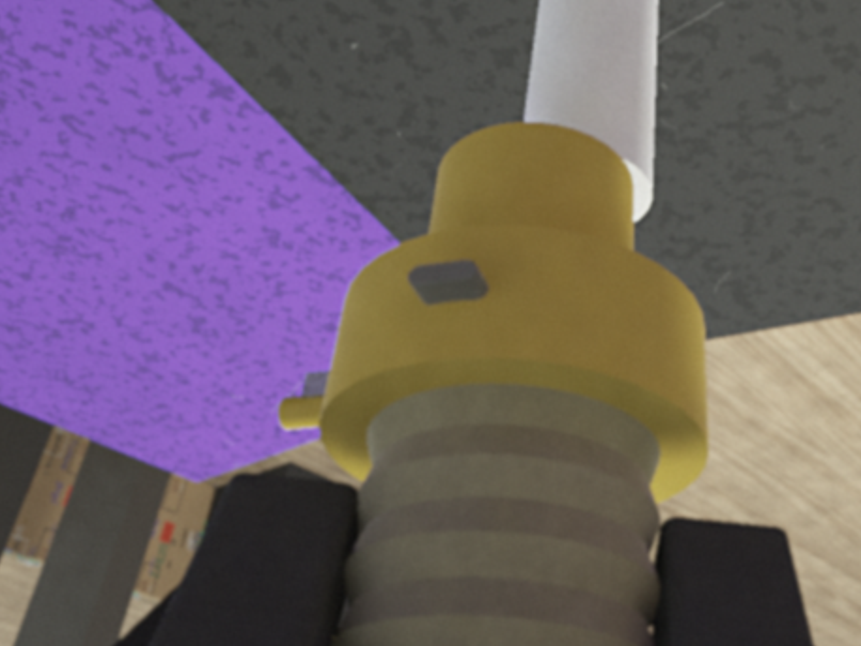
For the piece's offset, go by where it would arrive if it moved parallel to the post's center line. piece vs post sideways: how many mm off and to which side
5 mm, left
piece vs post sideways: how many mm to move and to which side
5 mm, right
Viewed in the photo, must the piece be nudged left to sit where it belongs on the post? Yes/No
No
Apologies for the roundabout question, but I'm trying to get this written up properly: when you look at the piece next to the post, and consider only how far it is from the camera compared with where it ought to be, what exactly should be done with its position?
Move it farther from the camera
